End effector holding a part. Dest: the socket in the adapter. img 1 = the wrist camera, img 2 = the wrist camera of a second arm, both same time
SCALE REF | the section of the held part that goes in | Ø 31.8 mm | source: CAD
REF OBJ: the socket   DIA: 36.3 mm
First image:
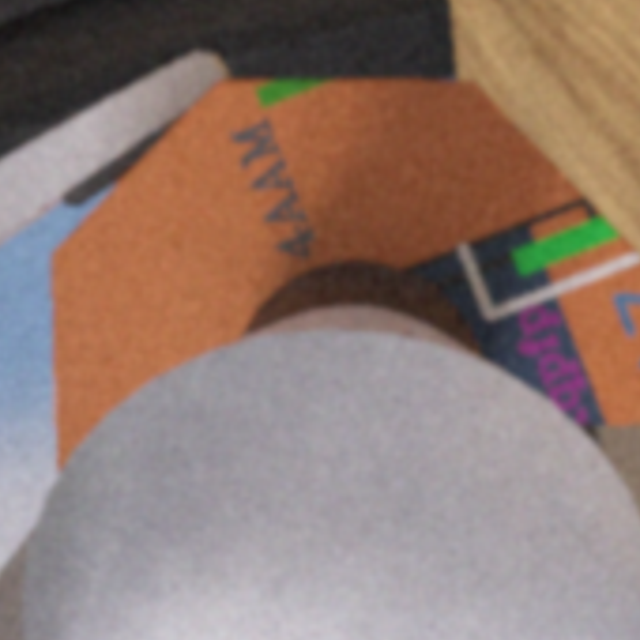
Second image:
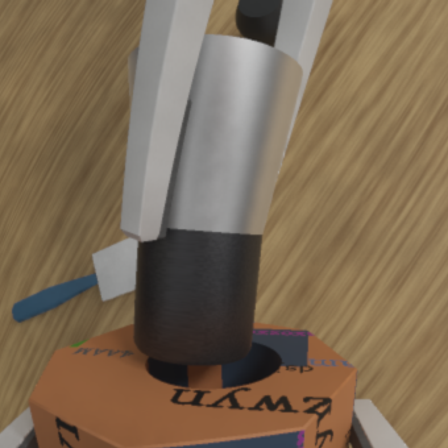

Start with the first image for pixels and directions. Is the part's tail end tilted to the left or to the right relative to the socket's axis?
Right
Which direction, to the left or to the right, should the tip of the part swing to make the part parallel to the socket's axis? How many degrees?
5 deg right
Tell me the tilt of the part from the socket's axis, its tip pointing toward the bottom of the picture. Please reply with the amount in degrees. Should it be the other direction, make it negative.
-4
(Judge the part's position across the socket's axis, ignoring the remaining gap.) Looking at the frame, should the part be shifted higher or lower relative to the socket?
Lower
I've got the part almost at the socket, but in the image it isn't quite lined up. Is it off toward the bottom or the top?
top
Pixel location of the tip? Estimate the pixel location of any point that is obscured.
[358, 380]
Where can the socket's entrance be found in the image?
[366, 424]
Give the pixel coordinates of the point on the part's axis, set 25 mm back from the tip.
[354, 438]
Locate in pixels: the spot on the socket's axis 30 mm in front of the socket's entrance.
[336, 485]
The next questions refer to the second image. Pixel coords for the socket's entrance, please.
[213, 360]
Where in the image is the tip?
[192, 346]
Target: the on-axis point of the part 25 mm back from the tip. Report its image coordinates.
[198, 253]
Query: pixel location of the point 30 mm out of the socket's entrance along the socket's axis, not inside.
[209, 246]
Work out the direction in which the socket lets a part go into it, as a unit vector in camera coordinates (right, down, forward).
[0.02, 0.96, 0.27]
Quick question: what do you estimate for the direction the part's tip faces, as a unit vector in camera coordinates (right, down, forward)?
[-0.09, 0.97, 0.23]
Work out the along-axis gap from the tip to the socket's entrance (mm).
2.9
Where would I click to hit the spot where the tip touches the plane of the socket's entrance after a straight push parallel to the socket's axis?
[192, 356]
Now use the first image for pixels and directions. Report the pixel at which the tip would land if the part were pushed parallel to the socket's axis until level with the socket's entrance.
[360, 376]
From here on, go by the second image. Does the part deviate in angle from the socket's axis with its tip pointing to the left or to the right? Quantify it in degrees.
6 deg left
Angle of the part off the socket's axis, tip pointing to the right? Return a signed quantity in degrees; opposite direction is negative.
-6
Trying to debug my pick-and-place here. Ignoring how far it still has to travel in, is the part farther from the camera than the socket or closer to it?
Farther
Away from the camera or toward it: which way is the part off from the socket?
away
